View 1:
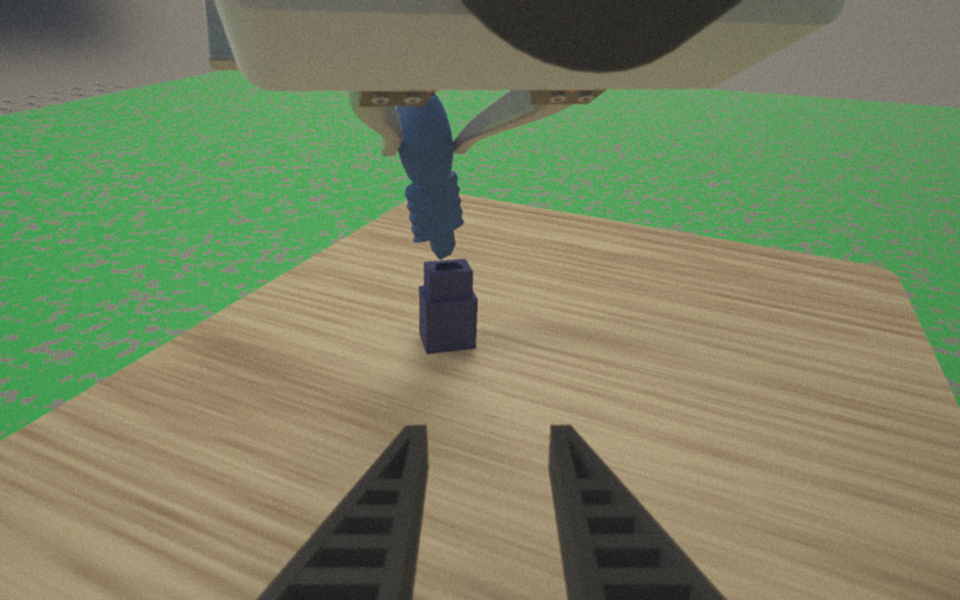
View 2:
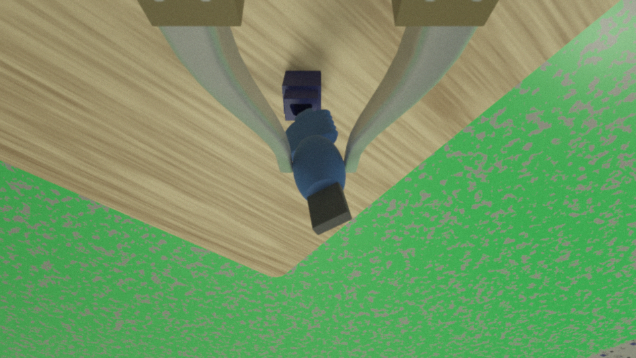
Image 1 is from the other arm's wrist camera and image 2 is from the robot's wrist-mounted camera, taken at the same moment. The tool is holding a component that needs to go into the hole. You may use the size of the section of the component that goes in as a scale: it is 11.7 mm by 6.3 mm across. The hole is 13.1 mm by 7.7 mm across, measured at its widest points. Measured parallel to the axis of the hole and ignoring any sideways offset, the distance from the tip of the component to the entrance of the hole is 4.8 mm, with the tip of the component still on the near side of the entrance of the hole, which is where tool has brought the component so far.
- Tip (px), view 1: [443, 256]
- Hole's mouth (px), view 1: [448, 266]
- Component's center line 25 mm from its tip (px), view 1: [434, 202]
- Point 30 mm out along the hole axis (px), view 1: [449, 201]
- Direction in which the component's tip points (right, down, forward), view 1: [0.11, 0.87, 0.49]
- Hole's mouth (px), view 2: [301, 109]
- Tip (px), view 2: [304, 113]
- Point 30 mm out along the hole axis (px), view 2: [298, 136]
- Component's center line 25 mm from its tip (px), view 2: [310, 137]
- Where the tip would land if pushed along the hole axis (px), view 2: [305, 109]
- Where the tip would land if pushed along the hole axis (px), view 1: [443, 266]
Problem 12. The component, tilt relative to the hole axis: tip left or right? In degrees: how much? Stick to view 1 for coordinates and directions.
9 degrees right
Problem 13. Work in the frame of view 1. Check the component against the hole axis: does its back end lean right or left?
Left
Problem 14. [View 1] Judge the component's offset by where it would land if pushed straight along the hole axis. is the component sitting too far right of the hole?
no
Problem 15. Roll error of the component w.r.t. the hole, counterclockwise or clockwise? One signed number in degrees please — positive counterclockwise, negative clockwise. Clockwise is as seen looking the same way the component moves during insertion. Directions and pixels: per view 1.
28
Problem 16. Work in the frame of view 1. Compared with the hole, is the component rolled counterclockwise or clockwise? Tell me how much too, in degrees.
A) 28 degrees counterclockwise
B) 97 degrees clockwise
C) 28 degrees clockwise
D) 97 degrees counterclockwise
A
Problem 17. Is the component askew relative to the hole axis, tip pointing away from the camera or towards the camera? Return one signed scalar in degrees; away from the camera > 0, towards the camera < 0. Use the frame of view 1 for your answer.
0
